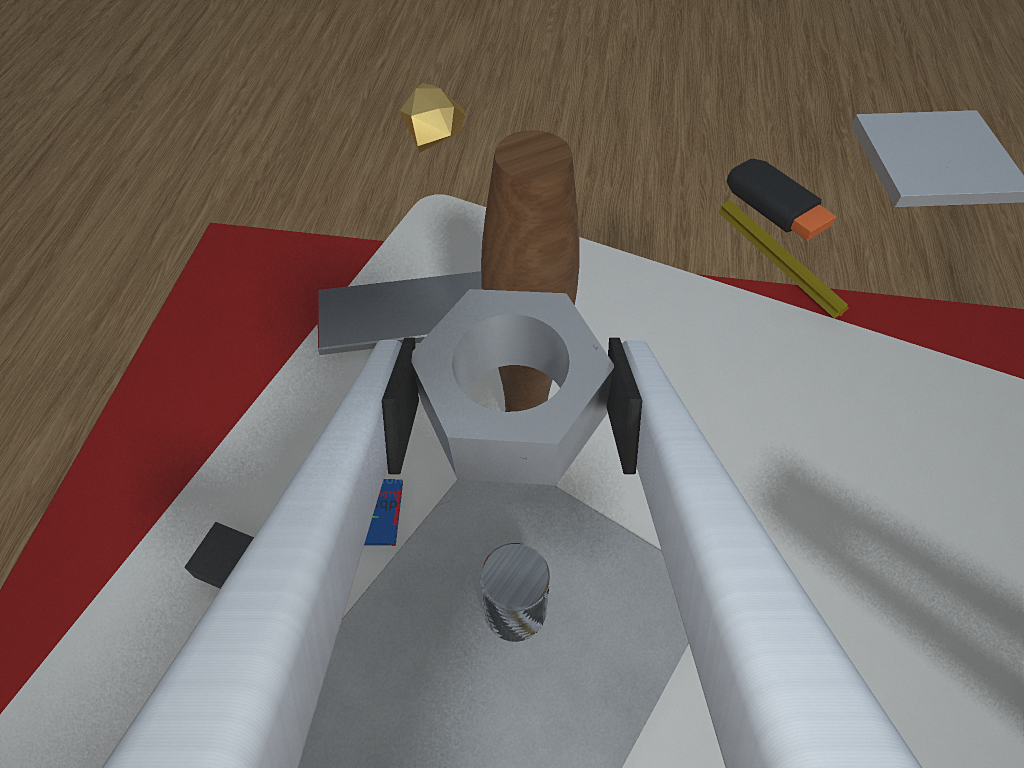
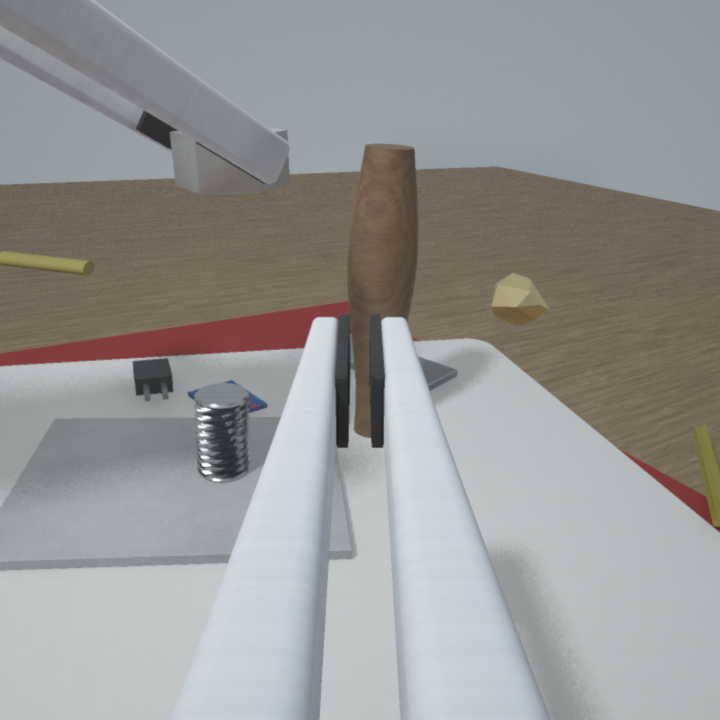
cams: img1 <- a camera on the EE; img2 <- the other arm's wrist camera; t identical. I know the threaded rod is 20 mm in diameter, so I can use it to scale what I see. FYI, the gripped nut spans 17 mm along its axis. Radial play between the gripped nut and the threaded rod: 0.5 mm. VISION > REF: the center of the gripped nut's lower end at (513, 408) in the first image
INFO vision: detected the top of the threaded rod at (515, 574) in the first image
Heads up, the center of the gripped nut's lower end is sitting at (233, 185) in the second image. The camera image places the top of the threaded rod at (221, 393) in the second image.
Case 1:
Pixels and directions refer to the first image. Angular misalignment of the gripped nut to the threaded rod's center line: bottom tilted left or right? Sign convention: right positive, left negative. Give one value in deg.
1.9

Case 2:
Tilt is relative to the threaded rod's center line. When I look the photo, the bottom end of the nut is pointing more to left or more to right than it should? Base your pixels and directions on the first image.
right

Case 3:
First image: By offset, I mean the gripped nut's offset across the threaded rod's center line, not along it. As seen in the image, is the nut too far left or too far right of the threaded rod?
Too far left

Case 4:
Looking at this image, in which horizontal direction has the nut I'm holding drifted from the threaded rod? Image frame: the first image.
To the left.

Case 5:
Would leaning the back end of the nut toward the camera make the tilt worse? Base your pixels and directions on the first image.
Yes

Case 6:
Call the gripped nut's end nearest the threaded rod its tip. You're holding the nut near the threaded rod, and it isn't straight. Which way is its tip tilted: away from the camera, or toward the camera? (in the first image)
away

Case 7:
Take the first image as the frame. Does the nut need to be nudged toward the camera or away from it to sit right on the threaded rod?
Toward it

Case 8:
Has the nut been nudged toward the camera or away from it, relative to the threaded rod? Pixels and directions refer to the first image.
Away from it
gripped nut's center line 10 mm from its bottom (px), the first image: (511, 381)
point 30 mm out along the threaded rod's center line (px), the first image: (515, 530)
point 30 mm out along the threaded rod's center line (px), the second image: (219, 315)
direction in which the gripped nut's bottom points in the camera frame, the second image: [0.01, 0.92, 0.40]
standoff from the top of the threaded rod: 74 mm
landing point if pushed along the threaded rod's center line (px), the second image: (237, 388)
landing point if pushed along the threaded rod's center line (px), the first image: (513, 550)
